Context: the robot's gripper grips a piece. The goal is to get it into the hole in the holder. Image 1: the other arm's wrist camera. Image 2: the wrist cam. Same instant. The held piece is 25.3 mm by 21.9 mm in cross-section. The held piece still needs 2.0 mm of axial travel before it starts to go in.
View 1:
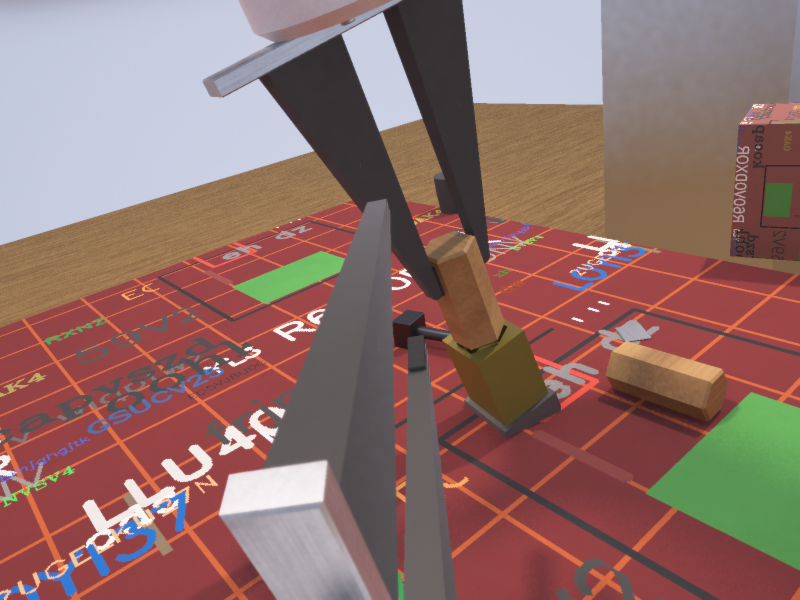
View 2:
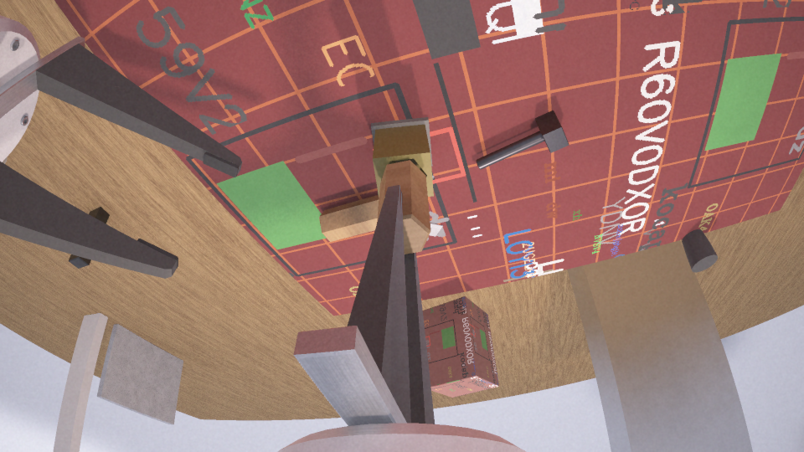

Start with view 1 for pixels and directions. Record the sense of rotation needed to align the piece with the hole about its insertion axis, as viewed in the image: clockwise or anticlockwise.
clockwise
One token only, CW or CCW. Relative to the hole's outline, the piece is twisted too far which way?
CCW
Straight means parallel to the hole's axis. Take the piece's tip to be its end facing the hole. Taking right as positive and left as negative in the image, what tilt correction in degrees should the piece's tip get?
2°
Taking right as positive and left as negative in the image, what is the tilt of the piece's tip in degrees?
-2°
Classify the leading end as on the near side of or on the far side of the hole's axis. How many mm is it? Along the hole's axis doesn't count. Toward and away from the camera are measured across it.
Near side, 1 mm
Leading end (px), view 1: (479, 333)
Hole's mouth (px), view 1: (481, 335)
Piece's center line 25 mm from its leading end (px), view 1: (463, 291)
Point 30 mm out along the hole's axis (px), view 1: (459, 285)
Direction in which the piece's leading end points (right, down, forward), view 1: [0.35, 0.78, 0.51]
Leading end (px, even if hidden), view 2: (402, 178)
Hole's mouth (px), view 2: (404, 177)
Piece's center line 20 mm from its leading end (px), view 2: (402, 199)
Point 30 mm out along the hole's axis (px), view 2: (405, 207)
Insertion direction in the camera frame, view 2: [-0.02, -0.58, 0.81]
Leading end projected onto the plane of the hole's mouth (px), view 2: (402, 176)
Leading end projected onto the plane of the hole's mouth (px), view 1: (481, 336)
